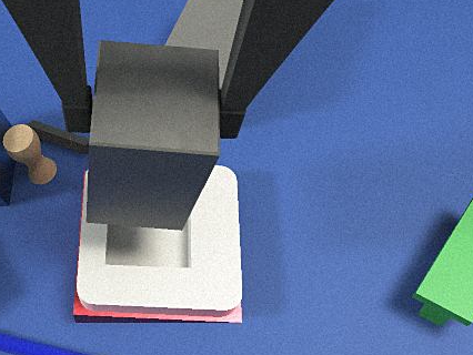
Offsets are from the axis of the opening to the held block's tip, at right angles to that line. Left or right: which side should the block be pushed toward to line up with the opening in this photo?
right

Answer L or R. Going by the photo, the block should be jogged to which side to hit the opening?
R

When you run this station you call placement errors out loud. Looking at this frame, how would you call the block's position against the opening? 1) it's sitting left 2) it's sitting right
1

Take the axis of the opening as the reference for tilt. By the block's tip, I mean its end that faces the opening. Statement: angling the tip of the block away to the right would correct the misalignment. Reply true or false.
true

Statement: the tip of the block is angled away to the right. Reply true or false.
false

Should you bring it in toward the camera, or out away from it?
In toward the camera
